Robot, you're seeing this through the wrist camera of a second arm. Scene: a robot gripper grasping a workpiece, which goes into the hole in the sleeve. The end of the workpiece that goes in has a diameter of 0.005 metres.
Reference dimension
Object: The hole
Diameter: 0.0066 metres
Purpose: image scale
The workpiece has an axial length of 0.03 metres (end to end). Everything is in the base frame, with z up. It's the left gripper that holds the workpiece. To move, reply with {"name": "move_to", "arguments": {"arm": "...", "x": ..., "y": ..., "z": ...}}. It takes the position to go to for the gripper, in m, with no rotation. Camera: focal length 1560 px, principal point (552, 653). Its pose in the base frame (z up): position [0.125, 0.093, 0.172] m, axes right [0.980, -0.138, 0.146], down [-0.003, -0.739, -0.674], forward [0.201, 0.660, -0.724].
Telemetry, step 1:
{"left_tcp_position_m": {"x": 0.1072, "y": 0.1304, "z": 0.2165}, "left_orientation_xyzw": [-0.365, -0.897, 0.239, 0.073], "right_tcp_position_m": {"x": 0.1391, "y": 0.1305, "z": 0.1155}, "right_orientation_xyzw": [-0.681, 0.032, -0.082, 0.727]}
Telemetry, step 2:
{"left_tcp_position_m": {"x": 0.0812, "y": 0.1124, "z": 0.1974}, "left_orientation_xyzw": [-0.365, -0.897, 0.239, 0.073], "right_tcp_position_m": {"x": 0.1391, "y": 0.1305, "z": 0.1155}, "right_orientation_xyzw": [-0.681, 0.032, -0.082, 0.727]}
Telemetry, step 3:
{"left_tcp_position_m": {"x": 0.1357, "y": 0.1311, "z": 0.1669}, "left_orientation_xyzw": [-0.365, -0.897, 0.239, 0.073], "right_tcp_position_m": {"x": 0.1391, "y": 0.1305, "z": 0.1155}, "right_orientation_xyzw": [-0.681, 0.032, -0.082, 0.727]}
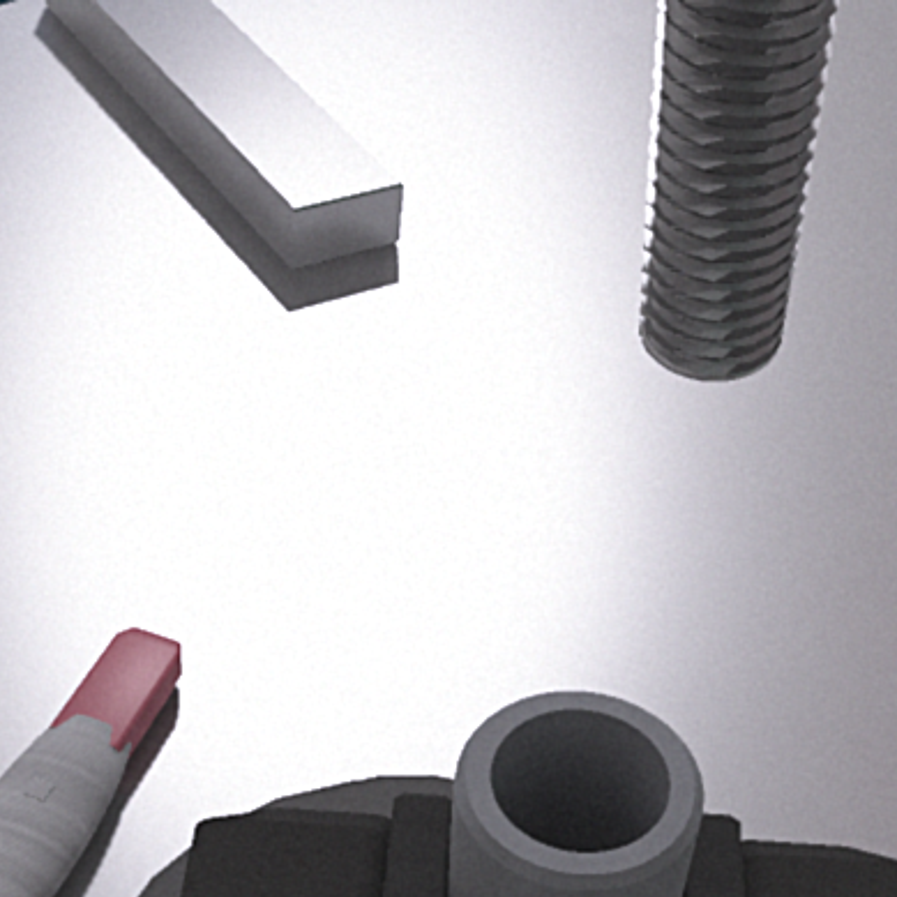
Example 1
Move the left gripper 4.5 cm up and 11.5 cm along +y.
{"name": "move_to", "arguments": {"arm": "left", "x": 0.1357, "y": 0.2461, "z": 0.2119}}
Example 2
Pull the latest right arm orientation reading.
[-0.681, 0.032, -0.082, 0.727]
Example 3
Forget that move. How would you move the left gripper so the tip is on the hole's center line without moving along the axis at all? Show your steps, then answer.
Now at {"x": 0.1357, "y": 0.1311, "z": 0.1669}
Move by {"x": -0.0044, "y": -0.0083, "z": -0.0003}
x: 0.1357 - 0.0044 = 0.1313
y: 0.1311 - 0.0083 = 0.1228
z: 0.1669 - 0.0003 = 0.1666
=> {"name": "move_to", "arguments": {"arm": "left", "x": 0.1313, "y": 0.1228, "z": 0.1666}}
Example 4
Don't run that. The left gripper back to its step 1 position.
{"name": "move_to", "arguments": {"arm": "left", "x": 0.1072, "y": 0.1304, "z": 0.2165}}
